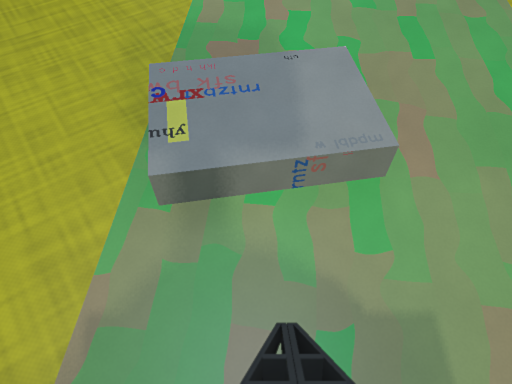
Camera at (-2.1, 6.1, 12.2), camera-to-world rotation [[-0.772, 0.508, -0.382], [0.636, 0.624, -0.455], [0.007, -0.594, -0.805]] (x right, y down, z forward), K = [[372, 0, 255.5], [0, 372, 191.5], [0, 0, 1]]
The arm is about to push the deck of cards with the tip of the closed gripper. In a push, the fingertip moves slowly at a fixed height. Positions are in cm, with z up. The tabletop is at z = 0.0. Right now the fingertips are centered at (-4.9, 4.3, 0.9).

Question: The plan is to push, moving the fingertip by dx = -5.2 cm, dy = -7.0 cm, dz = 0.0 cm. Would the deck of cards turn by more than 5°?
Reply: No

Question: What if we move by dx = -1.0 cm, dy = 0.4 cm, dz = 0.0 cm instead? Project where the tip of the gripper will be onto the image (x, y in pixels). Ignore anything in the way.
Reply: (318, 320)
